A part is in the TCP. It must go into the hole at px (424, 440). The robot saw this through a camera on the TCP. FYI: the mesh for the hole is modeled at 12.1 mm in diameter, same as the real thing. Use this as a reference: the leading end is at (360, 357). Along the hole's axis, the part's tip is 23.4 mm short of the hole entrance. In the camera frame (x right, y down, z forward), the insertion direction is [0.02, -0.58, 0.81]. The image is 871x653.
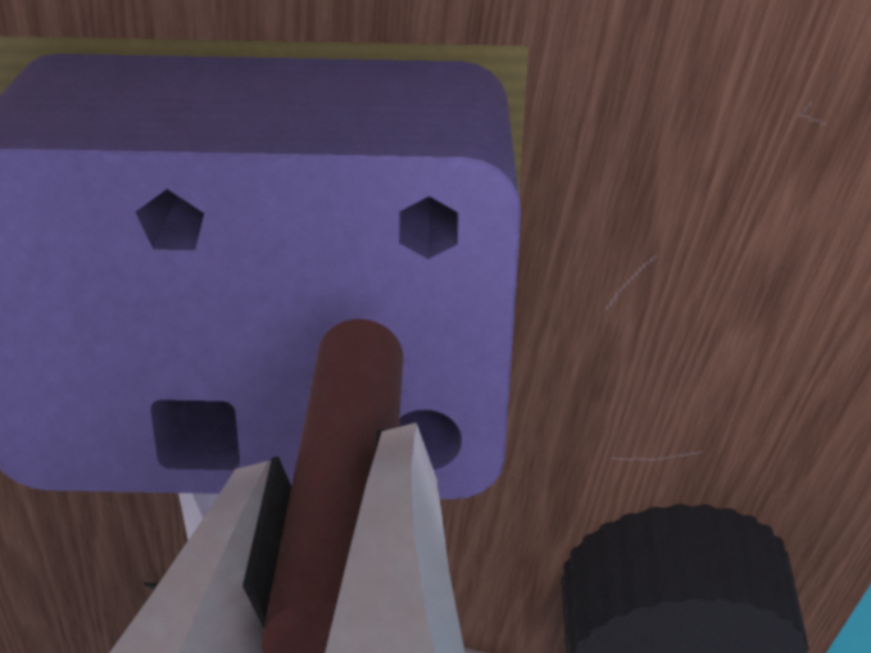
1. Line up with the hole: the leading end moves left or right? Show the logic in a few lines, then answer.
Leading end at (360, 357), hole at (424, 440)
Gap along the axis ≈ 23.4 mm
Pushed straight in, it lands at (370, 277)
Its miss has a component of 65.4 px left
Scale that way ≈ 6.42 px/mm
Offset = 65.4 / 6.42 = 10.2 mm
Final answer: right
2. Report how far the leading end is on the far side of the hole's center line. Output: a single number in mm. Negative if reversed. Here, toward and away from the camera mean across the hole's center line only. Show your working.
Leading end at (360, 357), hole at (424, 440)
Gap along the axis ≈ 23.4 mm
Pushed straight in, it lands at (370, 277)
Its miss has a component of 159.1 px toward the camera
Scale that way ≈ 5.52 px/mm
Offset = 159.1 / 5.52 = 28.8 mm
Final answer: -28.8
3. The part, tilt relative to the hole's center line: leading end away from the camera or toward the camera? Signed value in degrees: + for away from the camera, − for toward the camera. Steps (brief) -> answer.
If it were straight, the part would be seen about 31° from end-on
It's seen about 28° from end-on
Its tail end leans 31 - 28 = 3° toward the camera, so its leading end points away from the camera
Final answer: 3
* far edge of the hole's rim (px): (422, 470)
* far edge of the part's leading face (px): (358, 394)
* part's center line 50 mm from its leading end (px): (329, 596)
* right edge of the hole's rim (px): (461, 443)
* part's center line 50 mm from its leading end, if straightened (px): (330, 615)
